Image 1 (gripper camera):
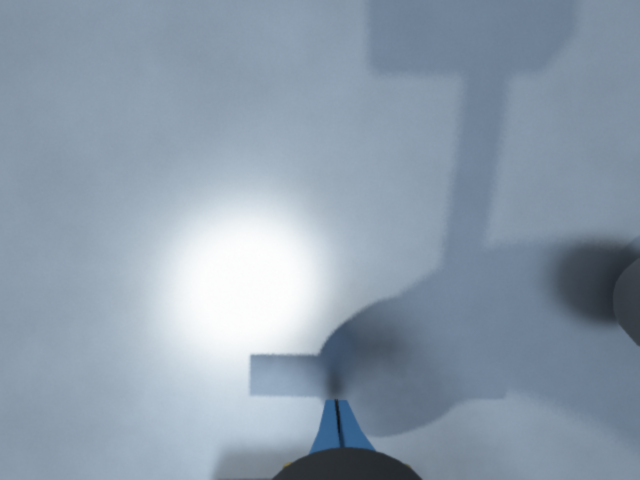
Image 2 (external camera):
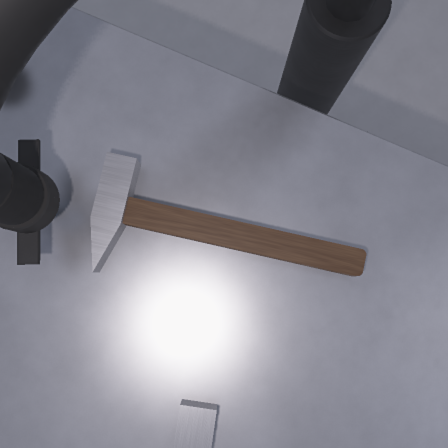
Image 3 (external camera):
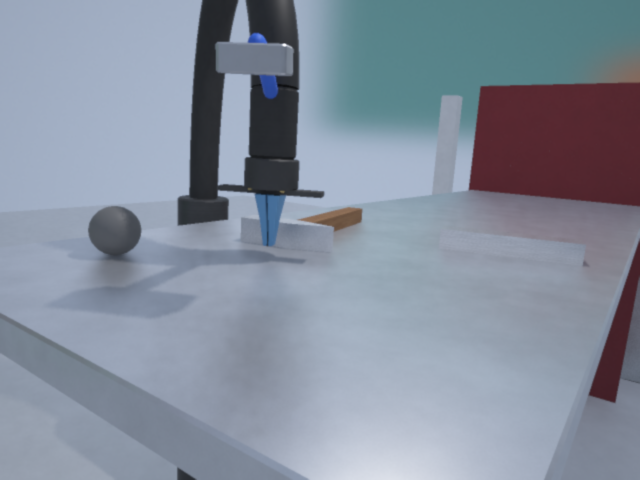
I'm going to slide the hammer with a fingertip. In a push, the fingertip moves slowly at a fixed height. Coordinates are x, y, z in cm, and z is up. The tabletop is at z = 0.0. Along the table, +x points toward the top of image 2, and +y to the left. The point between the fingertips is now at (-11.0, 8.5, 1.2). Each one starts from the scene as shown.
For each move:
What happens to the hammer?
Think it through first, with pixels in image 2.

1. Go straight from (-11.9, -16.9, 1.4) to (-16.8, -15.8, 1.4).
Center of mass: (128, 207)
Path: (301, 218) to (291, 267)
Looking along the push, its line passes 17.2 cm left of the center of mass.
Pushing on the left turns it clockwise.
Answer: It slides, and turns clockwise by about 15° (seen from above).

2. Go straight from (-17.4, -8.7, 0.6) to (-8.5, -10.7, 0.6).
Center of mass: (128, 207)
Path: (220, 273) to (240, 186)
Looking along the push, its line passes 10.5 cm right of the center of mass.
Pushing on the right turns it counterclockwise.
Answer: It slides, and turns counterclockwise by about 35° (seen from above).

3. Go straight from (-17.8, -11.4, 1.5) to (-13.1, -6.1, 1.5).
Center of mass: (128, 207)
Path: (247, 277) to (194, 230)
Looking along the push, its line passes 2.6 cm right of the center of mass.
Pushing on the right turns it counterclockwise.
Answer: It slides, and turns counterclockwise by about 10° (seen from above).

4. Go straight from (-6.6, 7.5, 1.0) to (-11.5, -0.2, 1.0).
Center of mass: (128, 207)
Path: (61, 167) to (136, 215)
Looking along the push, its line passes 0.2 cm right of the center of mass.
That leaves almost no lever to turn it.
Answer: It slides along with almost no turn.
